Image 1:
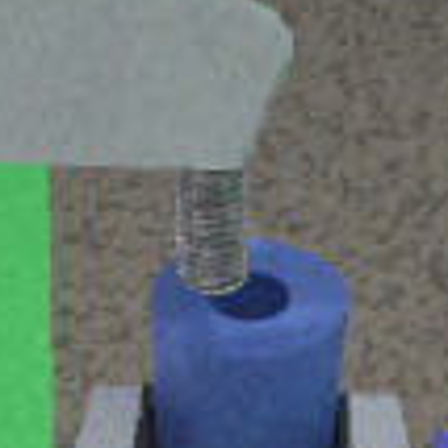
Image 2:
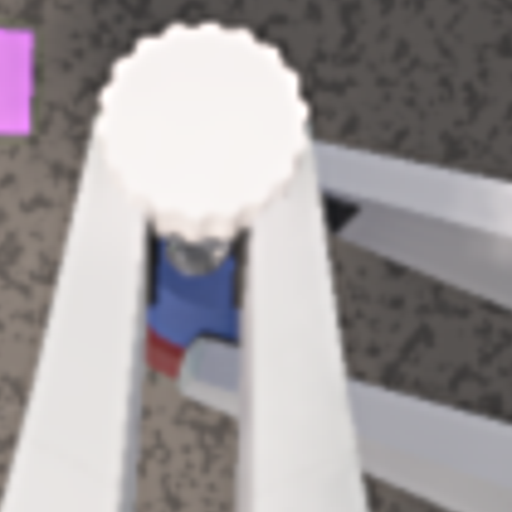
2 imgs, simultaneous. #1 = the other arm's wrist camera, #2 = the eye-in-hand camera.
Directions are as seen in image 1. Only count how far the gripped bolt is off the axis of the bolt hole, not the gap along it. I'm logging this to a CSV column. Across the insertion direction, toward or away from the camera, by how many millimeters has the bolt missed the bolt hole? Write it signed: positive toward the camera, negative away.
-2.2
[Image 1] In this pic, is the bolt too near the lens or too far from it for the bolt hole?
Too far
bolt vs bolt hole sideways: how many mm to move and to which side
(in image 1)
4.1 mm, right
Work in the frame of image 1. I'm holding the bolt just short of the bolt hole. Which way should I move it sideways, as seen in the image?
Right.
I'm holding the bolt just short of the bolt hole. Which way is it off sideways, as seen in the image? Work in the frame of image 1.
Left.
